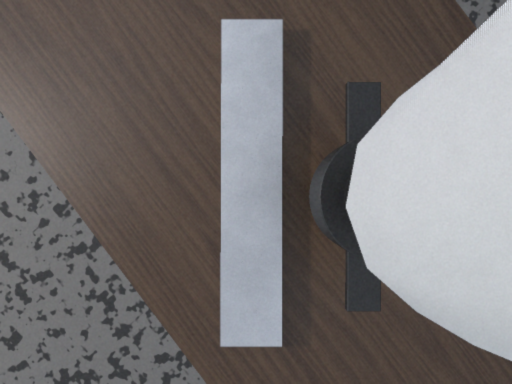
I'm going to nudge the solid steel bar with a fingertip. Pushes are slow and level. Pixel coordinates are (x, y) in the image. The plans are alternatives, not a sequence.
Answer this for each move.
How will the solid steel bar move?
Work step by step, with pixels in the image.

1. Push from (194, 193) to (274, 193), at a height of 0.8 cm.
Center of mass: (251, 182)
Looking along the push, its line passes 0.8 cm right of the center of mass.
Pushing on the right turns it counterclockwise.
Answer: It slides, and turns counterclockwise by about 15° (seen from above).

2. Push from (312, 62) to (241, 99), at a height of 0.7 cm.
Center of mass: (251, 182)
Looking along the push, its line passes 5.6 cm right of the center of mass.
Pushing on the right turns it counterclockwise.
Answer: It slides, and turns counterclockwise by about 15° (seen from above).
